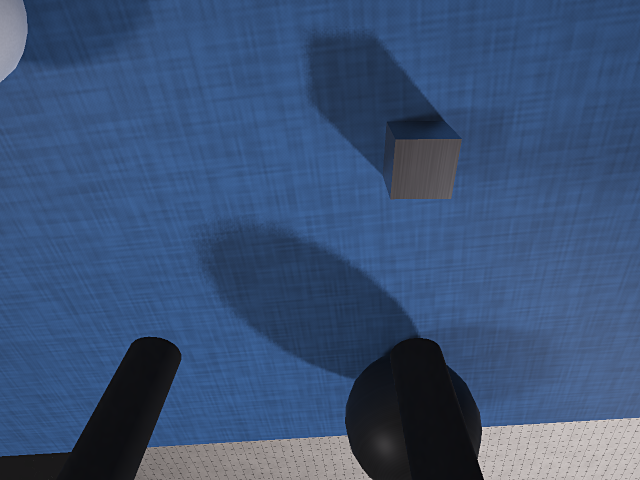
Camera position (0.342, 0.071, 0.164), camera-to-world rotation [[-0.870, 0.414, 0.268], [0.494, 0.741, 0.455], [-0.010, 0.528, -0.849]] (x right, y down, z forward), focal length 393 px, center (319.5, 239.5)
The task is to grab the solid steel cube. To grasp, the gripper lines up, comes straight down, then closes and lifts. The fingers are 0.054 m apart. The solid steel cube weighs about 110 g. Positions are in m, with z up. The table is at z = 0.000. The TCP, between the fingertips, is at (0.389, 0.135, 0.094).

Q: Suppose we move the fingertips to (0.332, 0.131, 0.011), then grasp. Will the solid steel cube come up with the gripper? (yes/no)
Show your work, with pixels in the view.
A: Open fingertips: (351, 136) and (489, 136)
Their height above the table: 0.011 m
Way in: clear.
The fingers overlap it by 0.013 m from their tips.
Width at the pads: 0.023 m
Once gripped, the pads press on it head-on.
Weight: about 110 g
Center of mass: (418, 159), 0.009 m horizontally from the middle of where it's gripped
The pads can hold that.
Answer: yes
